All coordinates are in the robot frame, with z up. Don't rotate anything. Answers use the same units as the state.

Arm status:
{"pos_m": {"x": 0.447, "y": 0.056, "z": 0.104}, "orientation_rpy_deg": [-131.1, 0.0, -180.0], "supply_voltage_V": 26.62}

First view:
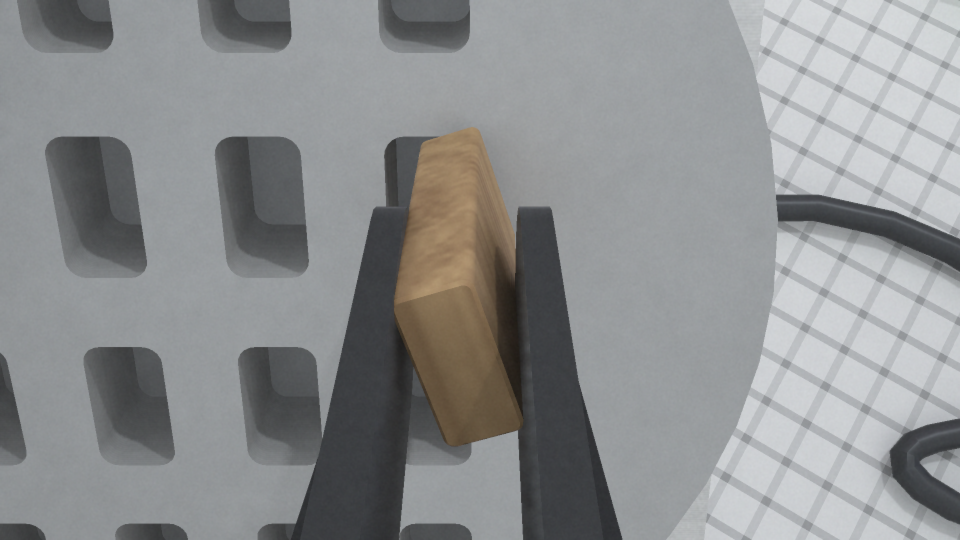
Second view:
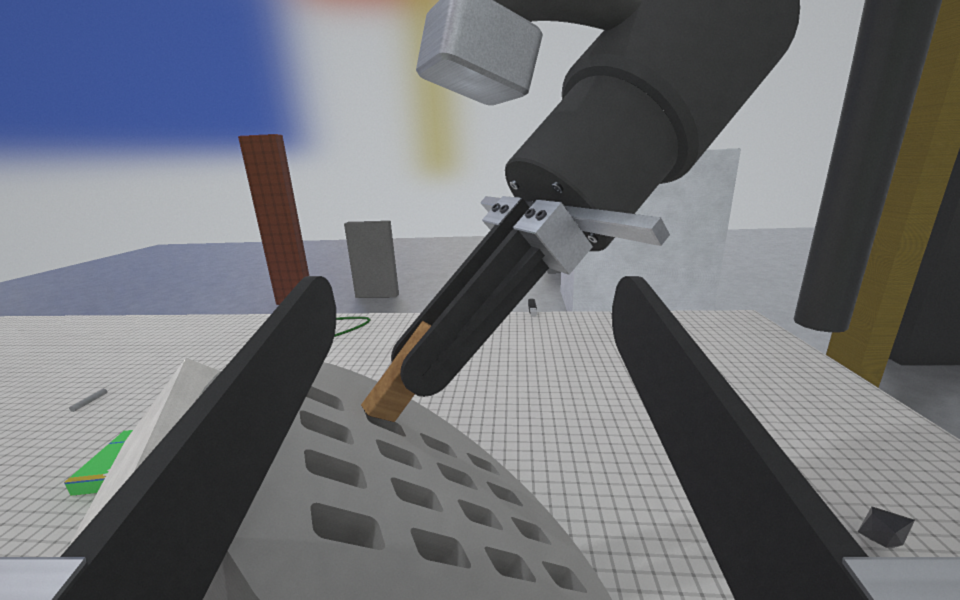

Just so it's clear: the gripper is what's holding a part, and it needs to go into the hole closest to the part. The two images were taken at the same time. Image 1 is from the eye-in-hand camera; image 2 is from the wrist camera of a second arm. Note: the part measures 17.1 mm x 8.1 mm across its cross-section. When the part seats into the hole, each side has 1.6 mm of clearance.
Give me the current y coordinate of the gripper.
0.056 m
